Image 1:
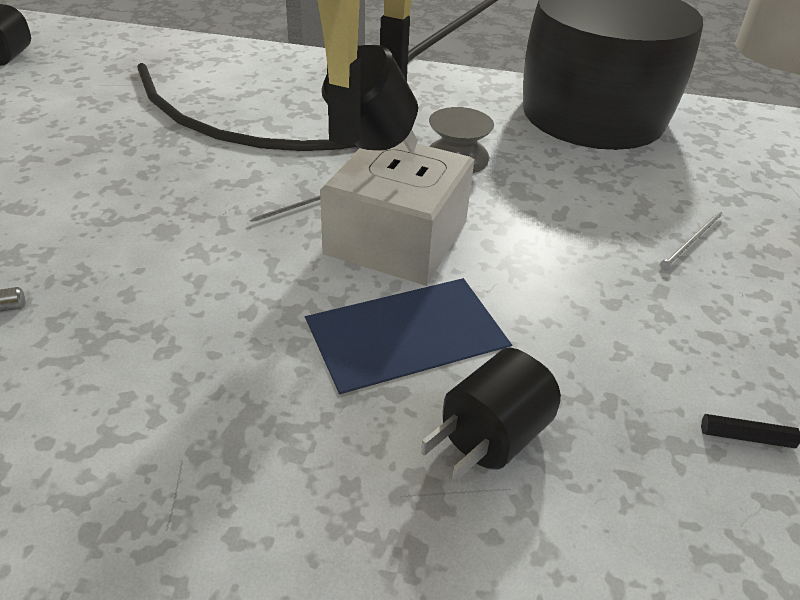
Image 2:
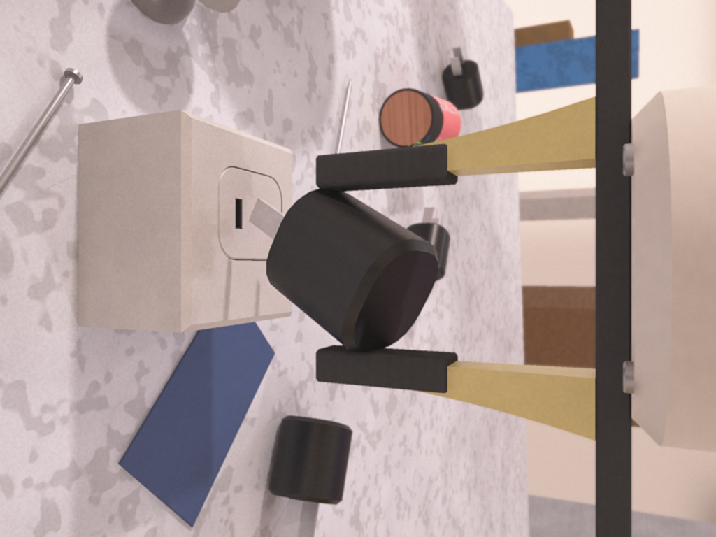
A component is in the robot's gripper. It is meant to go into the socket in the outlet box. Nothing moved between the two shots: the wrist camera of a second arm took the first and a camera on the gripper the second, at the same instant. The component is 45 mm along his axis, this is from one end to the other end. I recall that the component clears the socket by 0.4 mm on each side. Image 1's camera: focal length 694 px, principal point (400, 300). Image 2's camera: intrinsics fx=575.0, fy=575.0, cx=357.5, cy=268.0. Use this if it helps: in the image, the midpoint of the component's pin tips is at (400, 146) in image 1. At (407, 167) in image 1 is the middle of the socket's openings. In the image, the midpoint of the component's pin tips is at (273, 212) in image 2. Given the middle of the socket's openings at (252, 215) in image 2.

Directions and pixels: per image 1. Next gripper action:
Swing the component's rear end 23 degrees right and 23 degrees farther from the camera, pivoting on its tip. Move the component 3.5 mm right and 1.5 mm closer to the camera. Then push it straight in.
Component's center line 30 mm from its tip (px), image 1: (371, 99)
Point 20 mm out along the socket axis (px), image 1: (410, 124)
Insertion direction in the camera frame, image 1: [-0.04, 0.74, 0.67]
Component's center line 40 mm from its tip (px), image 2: (381, 290)
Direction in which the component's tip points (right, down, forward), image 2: [-0.67, -0.48, 0.56]
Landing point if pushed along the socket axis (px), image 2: (244, 214)
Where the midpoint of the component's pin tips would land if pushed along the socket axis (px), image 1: (399, 165)
